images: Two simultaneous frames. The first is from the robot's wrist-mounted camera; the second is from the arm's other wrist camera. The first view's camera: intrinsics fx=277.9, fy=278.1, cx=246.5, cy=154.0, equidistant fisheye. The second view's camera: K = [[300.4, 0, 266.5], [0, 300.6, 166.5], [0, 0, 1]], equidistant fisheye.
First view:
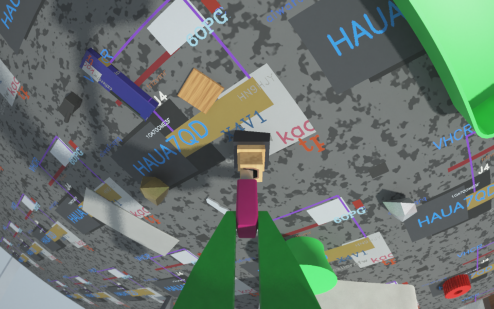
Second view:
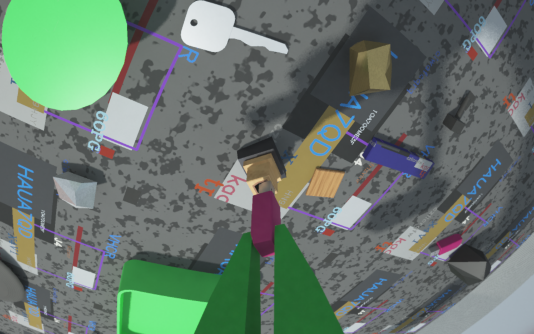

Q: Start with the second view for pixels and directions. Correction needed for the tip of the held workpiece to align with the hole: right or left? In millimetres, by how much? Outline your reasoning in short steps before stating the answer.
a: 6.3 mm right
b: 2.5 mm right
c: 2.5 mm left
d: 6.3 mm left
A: Leading end at (266,186), hole at (262,187)
Gap along the axis ≈ 0.2 mm
Pushed straight in, it lands at (266,186)
Its miss has a component of 4.3 px right
Scale that way ≈ 1.74 px/mm
Offset = 4.3 / 1.74 = 2.5 mm
Final answer: c
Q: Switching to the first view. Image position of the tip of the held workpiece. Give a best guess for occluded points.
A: (247,174)
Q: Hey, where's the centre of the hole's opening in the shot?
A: (251,173)
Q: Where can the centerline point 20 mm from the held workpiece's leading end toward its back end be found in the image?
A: (247,197)
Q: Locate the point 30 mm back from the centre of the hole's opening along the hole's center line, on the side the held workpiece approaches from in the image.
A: (251,210)
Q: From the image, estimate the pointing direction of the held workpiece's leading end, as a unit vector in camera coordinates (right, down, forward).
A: [0.00, -0.62, 0.79]
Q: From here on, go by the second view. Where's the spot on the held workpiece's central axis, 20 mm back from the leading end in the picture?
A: (266,212)
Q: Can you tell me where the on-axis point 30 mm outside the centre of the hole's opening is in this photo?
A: (261,227)
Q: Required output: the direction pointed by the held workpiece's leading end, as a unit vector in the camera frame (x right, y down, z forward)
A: [0.00, -0.62, 0.79]
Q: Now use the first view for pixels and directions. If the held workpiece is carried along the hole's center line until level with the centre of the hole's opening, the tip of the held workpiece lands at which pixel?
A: (247,174)
